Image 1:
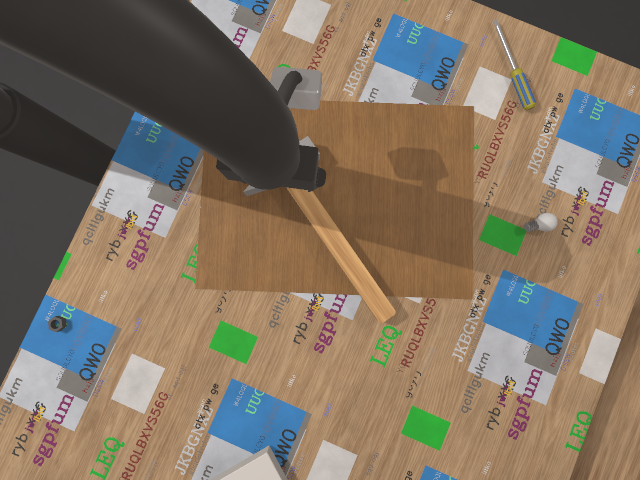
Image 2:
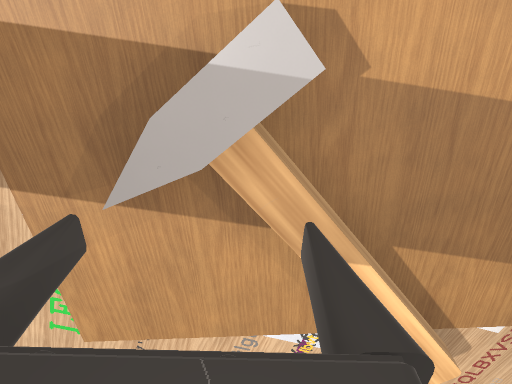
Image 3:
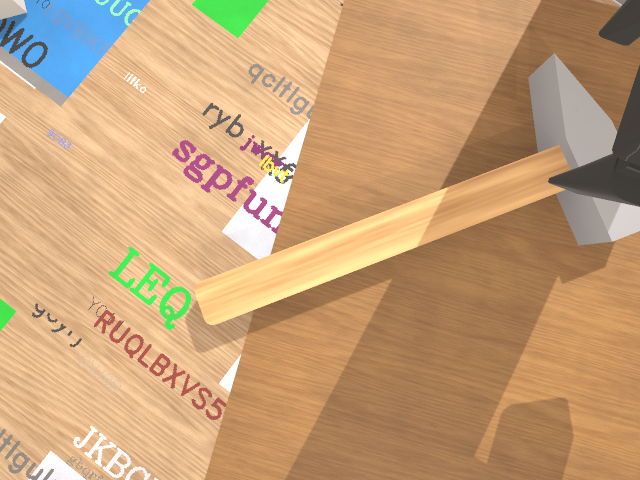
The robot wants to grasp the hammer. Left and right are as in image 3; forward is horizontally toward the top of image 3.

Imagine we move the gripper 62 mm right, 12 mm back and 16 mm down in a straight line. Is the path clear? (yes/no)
yes
